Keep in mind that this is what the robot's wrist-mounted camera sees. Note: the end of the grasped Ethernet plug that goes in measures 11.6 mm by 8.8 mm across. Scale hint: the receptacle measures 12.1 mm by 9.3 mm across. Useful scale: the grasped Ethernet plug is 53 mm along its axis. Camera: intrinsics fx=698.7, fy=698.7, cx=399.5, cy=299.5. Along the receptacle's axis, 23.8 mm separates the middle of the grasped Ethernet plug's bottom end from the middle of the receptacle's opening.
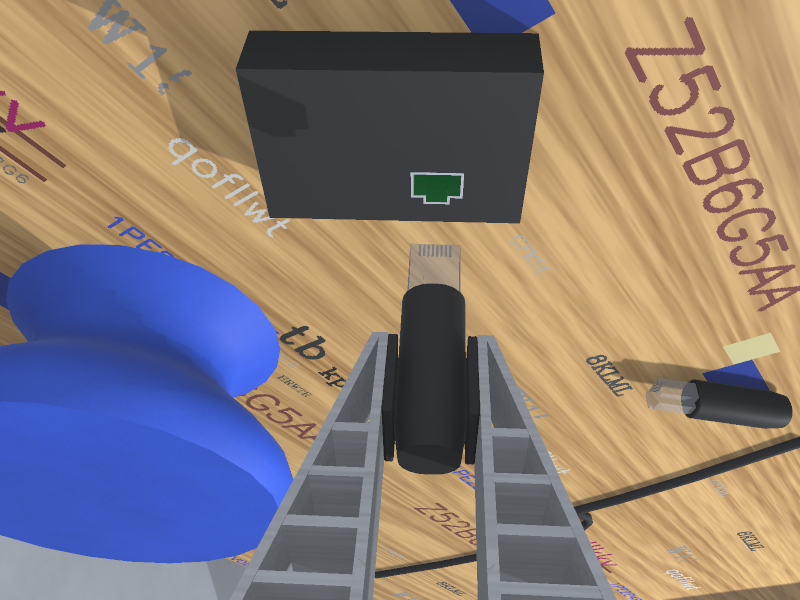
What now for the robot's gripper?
It's lined up and straight, so guide it straight in.

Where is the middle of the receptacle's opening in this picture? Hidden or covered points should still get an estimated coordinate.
(437, 185)

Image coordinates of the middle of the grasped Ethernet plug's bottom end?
(435, 253)

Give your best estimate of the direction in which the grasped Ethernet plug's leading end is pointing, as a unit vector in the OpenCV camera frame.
[0.05, -0.78, 0.63]

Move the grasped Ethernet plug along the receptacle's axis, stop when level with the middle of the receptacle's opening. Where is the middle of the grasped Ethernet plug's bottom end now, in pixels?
(436, 185)
